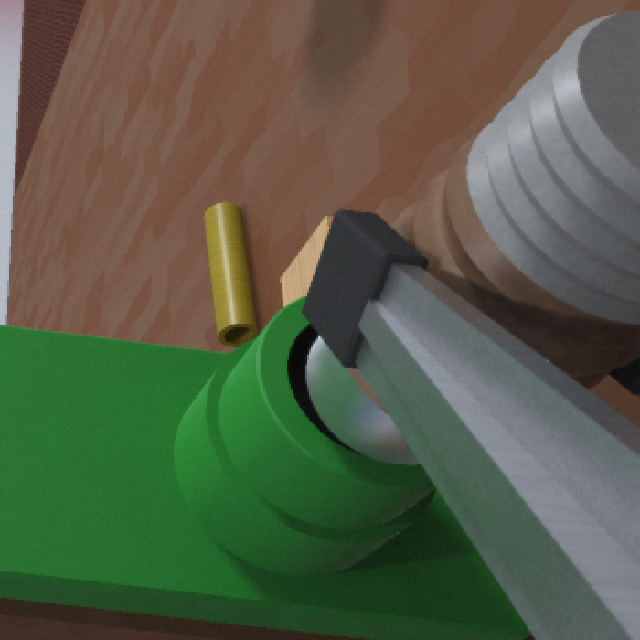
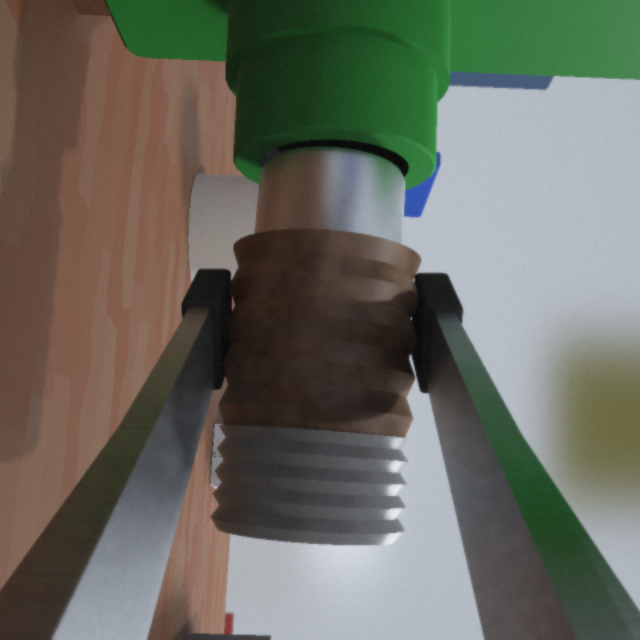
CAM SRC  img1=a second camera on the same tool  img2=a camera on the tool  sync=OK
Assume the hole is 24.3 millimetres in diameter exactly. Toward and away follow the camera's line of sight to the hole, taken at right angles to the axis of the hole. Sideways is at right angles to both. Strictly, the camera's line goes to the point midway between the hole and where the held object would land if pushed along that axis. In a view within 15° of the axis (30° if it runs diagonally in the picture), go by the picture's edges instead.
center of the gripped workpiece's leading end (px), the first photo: [382, 393]
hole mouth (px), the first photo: [370, 384]
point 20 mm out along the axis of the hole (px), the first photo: [451, 304]
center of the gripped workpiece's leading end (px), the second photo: [333, 174]
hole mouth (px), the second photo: [334, 168]
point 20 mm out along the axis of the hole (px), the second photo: [330, 288]
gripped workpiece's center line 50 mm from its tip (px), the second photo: [309, 494]
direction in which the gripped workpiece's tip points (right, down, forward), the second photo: [0.07, -0.98, 0.18]
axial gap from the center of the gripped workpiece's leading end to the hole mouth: 2 mm
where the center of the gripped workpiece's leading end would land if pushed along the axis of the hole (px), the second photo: [333, 162]
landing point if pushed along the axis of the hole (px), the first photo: [374, 400]

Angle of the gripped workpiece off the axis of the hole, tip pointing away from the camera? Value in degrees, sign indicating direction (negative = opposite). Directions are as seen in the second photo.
1

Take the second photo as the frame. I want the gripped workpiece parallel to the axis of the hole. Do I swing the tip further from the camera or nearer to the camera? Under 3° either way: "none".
none

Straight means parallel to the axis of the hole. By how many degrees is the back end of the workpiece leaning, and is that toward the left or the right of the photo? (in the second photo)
2°, toward the left.

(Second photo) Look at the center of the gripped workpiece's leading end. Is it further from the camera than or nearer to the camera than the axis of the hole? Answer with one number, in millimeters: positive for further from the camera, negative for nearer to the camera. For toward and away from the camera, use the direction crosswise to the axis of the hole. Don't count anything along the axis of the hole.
-3

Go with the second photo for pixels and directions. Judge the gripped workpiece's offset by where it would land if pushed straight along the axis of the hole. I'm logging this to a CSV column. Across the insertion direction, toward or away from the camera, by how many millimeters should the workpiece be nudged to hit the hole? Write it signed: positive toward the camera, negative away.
-3

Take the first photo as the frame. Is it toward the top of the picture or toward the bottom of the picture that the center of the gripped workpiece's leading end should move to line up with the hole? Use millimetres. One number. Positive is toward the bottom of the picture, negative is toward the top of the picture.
-2

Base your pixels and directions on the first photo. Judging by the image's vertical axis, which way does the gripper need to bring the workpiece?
Up
